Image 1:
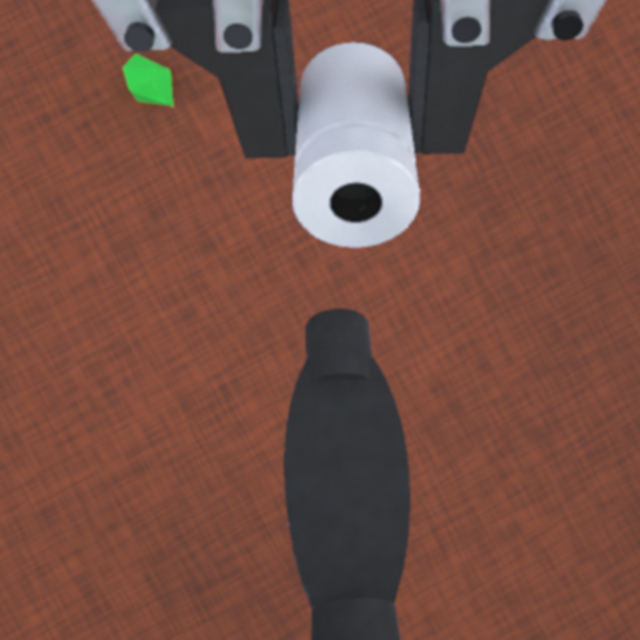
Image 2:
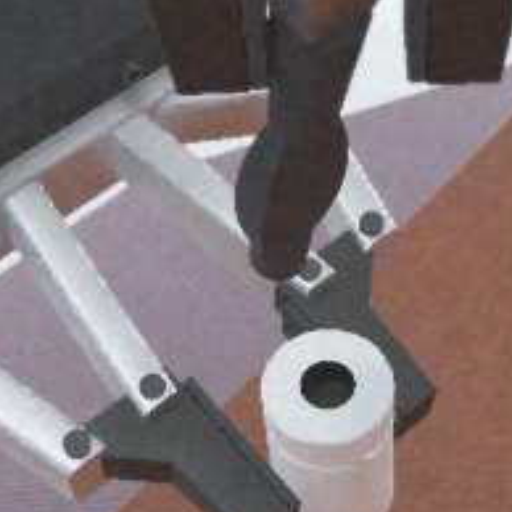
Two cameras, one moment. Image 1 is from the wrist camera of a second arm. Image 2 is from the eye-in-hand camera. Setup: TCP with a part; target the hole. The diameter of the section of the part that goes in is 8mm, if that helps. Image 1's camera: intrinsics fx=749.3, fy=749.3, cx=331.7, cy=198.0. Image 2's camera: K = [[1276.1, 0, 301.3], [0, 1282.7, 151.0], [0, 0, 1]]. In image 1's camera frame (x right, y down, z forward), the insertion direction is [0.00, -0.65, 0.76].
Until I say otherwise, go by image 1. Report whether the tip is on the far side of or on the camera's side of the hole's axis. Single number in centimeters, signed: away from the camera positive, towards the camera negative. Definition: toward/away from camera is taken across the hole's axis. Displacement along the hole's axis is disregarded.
-0.55
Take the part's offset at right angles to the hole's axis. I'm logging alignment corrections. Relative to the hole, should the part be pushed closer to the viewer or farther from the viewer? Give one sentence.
It should be pushed farther from the viewer.
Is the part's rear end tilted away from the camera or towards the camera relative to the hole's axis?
Away
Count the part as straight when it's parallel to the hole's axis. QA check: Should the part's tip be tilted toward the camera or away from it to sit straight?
The tip should be tilted 10.5° away from the camera.
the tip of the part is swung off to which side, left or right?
left
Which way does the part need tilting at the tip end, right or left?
Right
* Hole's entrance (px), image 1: (356, 203)
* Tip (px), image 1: (337, 324)
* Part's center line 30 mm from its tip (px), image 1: (352, 588)
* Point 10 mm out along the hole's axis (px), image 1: (357, 246)
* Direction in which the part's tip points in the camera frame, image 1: [-0.05, -0.77, 0.63]
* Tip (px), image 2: (277, 256)
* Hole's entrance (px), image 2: (327, 384)
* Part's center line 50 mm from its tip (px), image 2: (320, 12)
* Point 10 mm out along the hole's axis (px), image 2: (325, 348)
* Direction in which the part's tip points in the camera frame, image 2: [-0.11, 0.58, 0.81]
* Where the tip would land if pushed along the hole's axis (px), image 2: (289, 372)
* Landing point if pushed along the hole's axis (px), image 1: (336, 176)
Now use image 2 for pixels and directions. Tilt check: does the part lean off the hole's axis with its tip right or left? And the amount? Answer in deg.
Left, 8.4 deg
